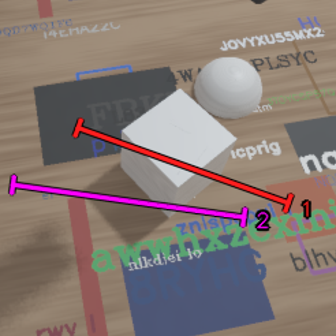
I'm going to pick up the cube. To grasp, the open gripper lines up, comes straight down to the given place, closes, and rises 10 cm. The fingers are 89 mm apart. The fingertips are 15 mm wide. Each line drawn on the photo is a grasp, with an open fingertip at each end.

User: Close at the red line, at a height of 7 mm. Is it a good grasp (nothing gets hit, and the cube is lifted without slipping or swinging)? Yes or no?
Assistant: Yes
